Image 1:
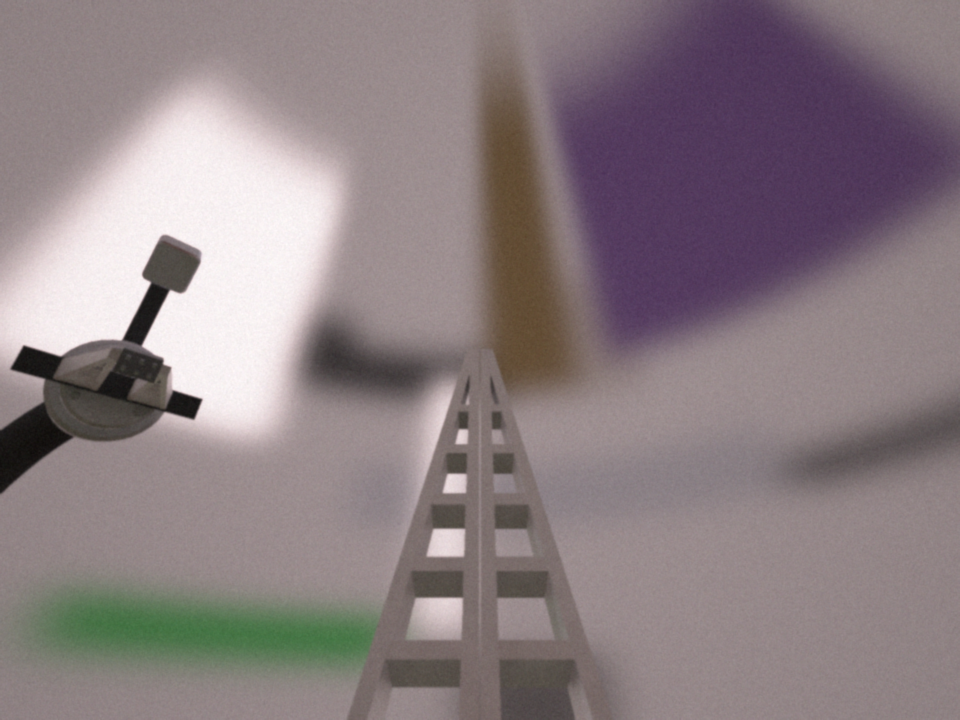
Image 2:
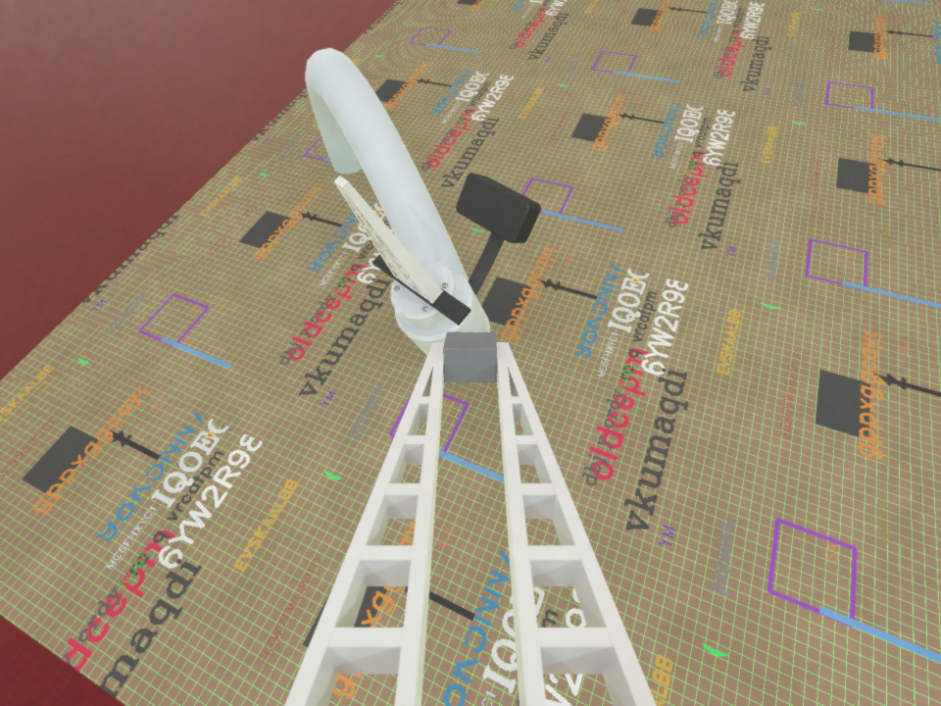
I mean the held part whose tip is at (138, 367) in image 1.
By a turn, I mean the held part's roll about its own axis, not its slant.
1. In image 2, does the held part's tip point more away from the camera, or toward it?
Away
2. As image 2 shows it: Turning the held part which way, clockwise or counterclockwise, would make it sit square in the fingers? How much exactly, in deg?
0 deg
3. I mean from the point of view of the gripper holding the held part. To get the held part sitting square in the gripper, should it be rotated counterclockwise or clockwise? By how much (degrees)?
0 deg
